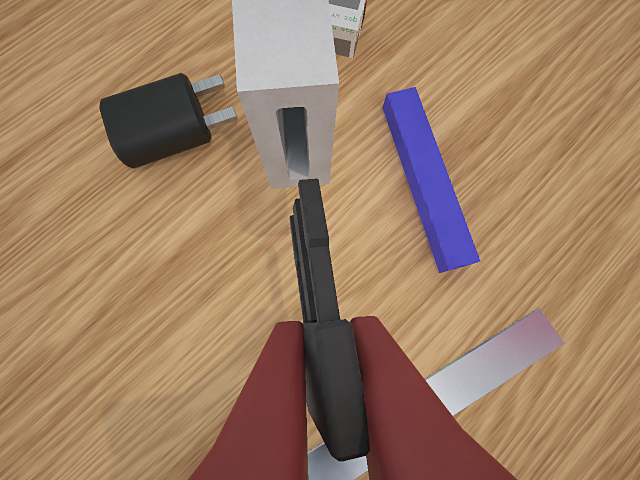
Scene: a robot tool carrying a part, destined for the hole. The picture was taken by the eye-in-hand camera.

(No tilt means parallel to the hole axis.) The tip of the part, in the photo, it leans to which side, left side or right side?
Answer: left

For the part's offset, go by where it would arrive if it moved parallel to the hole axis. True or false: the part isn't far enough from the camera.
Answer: False

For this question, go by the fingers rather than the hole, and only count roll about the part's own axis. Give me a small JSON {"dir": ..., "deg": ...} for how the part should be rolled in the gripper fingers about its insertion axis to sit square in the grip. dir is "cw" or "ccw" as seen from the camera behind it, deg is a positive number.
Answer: {"dir": "ccw", "deg": 9}

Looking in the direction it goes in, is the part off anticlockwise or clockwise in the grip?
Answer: clockwise

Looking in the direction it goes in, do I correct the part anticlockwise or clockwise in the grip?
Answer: anticlockwise

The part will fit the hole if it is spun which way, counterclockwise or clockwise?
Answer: counterclockwise

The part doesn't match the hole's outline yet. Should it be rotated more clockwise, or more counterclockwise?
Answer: It should be rotated more counterclockwise.
